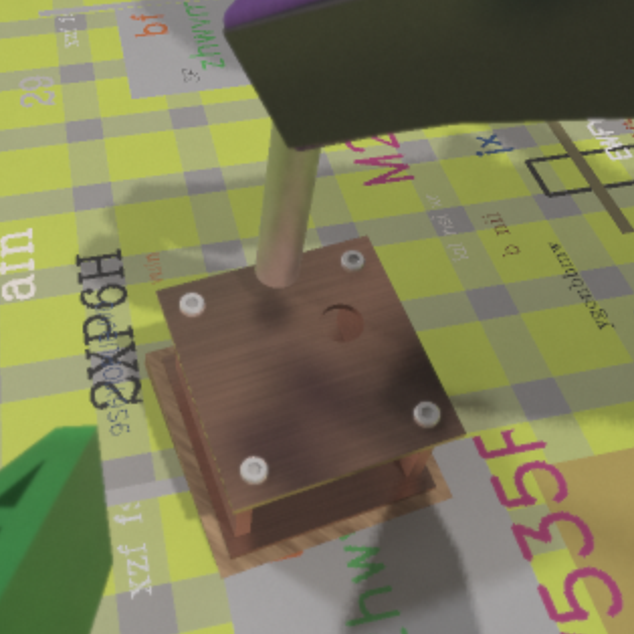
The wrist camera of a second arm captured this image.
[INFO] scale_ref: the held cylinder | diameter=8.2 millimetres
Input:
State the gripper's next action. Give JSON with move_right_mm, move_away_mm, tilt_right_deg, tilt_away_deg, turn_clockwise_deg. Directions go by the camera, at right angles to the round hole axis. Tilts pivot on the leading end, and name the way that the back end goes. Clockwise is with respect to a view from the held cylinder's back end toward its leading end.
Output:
{"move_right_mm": 13.6, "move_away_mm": -4.3, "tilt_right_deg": -1, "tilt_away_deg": -6, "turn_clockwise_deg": 0}

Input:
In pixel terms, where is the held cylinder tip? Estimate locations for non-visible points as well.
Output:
(276, 273)

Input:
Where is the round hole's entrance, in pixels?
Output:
(342, 323)

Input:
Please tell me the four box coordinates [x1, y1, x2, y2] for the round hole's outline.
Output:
[319, 304, 364, 342]

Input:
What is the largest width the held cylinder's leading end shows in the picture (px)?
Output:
34 px

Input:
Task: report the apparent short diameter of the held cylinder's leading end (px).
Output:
26 px

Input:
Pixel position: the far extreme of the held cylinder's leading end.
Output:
(279, 260)

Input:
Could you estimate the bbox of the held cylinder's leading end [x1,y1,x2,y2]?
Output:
[259, 260, 293, 287]

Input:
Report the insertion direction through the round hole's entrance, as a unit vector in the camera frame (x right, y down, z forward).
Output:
[-0.09, 0.51, 0.86]

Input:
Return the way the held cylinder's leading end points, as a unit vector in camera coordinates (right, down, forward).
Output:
[-0.12, 0.58, 0.80]

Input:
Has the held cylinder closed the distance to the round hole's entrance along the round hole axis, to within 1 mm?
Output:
no

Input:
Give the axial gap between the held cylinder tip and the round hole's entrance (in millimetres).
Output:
6.5 mm

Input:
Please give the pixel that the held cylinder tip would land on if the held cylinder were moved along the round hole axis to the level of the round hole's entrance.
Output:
(274, 292)

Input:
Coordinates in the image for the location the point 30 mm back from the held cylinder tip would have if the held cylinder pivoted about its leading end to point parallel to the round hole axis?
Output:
(287, 167)

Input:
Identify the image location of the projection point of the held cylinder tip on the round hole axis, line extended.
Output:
(346, 304)
